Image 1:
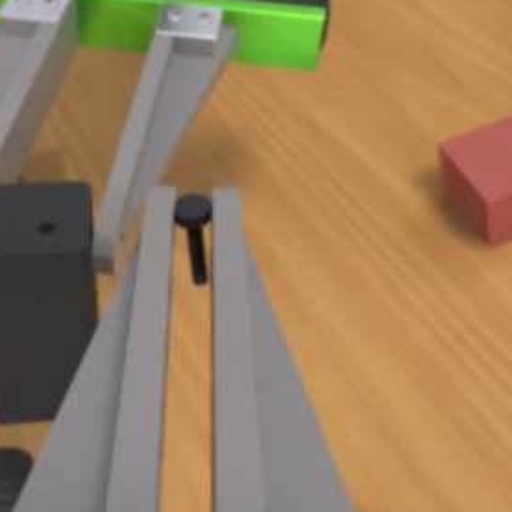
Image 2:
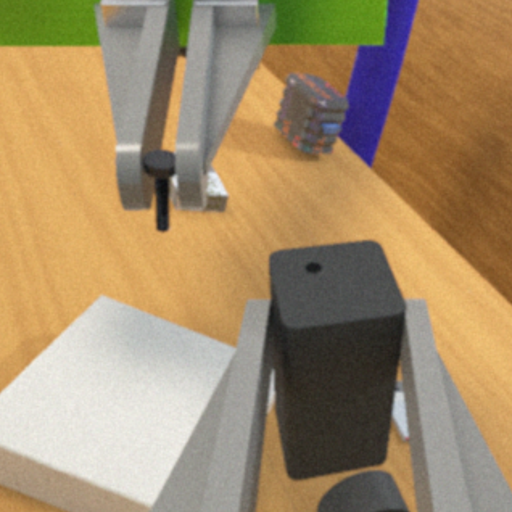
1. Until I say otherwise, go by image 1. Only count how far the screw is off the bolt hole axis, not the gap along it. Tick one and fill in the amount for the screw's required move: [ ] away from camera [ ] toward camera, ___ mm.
Away from camera, 18 mm
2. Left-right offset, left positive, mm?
-29 mm
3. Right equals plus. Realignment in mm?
-29 mm
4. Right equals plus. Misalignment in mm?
29 mm
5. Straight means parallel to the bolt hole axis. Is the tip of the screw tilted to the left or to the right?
The tip is tilted to the right.
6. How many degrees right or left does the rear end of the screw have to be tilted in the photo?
6° right.
